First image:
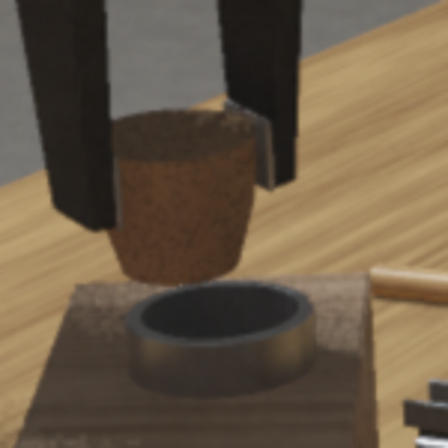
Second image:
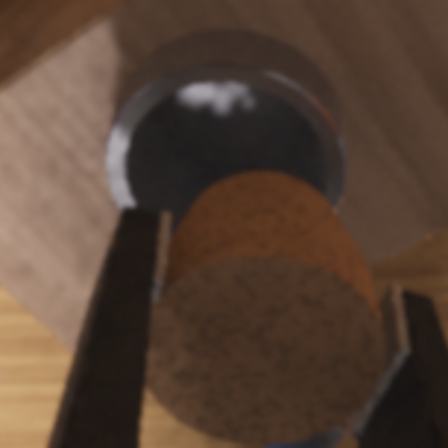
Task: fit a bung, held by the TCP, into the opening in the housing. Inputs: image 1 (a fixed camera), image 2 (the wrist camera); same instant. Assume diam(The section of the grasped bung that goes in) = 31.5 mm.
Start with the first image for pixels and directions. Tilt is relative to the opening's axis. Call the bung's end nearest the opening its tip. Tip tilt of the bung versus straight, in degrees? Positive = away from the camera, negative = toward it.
+2°
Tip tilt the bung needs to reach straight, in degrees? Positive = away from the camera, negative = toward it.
-2°
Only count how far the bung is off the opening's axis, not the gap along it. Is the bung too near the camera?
Yes
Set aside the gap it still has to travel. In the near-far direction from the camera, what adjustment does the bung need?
Move it farther from the camera.
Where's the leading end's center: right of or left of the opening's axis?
Left
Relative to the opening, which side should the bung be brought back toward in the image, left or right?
Right
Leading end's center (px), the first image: (181, 264)
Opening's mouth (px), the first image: (220, 311)
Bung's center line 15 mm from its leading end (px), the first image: (176, 196)
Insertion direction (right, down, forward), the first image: [-0.01, 0.95, 0.30]
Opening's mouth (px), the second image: (225, 173)
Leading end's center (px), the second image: (261, 238)
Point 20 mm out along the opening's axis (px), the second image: (218, 248)
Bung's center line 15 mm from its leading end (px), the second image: (261, 297)
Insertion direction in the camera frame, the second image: [0.03, -0.64, 0.77]
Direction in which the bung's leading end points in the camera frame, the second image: [0.00, -0.63, 0.78]
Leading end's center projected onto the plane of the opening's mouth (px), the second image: (263, 196)
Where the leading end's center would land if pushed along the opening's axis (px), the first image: (184, 316)
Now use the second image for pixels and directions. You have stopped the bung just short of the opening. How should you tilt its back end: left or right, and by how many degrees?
Left, 2°
